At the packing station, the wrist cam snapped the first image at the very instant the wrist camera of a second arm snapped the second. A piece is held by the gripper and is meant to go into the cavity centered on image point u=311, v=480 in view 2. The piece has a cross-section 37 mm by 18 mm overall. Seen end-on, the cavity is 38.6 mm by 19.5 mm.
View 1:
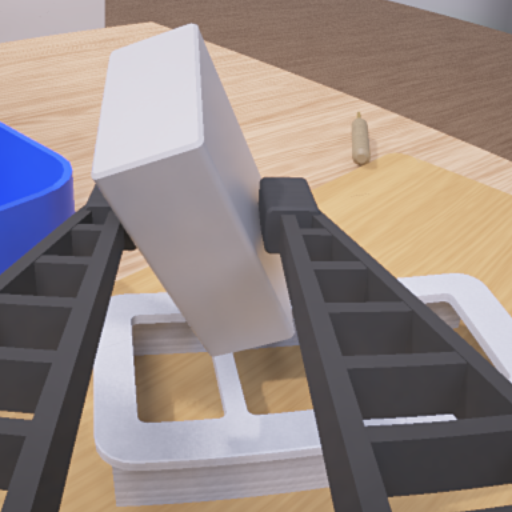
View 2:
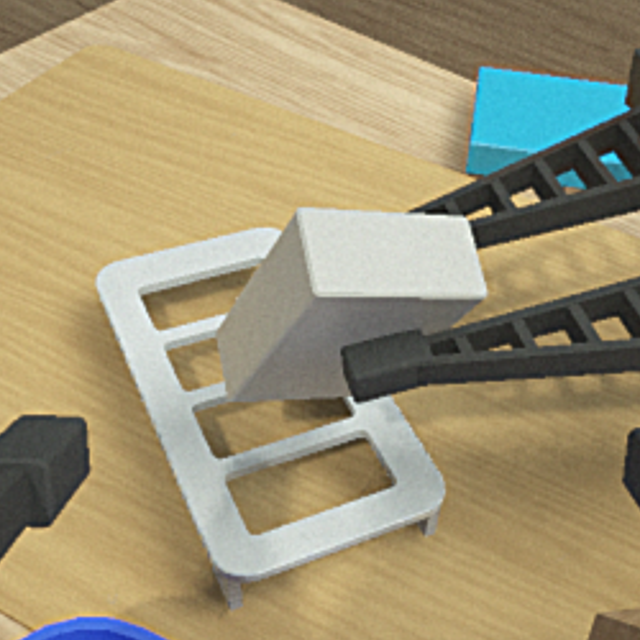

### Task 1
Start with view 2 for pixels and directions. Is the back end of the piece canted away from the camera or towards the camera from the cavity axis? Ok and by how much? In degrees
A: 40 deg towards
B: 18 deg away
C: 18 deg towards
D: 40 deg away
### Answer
C
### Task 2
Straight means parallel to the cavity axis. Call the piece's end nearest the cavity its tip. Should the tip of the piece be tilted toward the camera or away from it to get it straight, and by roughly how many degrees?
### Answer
Toward the camera, 18°
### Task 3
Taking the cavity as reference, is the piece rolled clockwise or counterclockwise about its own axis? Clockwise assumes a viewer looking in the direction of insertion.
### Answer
Clockwise
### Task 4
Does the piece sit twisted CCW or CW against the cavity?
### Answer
It sits twisted 8° CW.
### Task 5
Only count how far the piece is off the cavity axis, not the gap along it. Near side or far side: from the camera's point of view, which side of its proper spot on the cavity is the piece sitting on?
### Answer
Far side
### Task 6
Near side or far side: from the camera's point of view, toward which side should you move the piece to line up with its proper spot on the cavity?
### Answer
Near side
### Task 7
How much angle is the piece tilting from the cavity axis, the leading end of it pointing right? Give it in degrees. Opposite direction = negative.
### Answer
-21
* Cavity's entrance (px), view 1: (174, 362)
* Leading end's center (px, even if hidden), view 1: (245, 278)
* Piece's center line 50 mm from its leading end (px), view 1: (153, 99)
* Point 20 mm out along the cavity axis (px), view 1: (175, 295)
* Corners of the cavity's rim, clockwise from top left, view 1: (130, 315), (204, 312), (227, 417), (137, 423)
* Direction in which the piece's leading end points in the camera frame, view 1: [0.33, 0.71, 0.62]
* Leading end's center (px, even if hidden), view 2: (297, 363)
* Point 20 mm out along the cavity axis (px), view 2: (312, 427)
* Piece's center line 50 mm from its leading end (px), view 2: (391, 258)
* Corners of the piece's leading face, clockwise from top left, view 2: (217, 331), (358, 330), (372, 394), (229, 400)
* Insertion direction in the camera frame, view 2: [-0.07, 0.65, 0.75]
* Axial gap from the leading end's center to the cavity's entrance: 25.4 mm
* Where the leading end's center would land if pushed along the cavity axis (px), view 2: (297, 433)
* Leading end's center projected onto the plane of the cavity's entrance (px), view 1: (237, 365)
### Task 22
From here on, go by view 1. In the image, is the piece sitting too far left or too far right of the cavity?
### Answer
Right
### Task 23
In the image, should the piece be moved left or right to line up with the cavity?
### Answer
Left
